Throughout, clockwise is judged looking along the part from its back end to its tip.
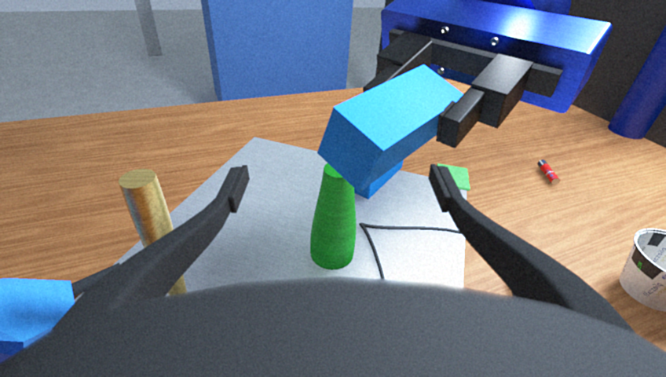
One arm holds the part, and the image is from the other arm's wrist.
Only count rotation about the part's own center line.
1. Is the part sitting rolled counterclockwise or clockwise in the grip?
counterclockwise
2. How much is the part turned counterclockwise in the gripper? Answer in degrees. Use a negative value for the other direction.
19
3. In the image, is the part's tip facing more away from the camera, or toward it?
toward
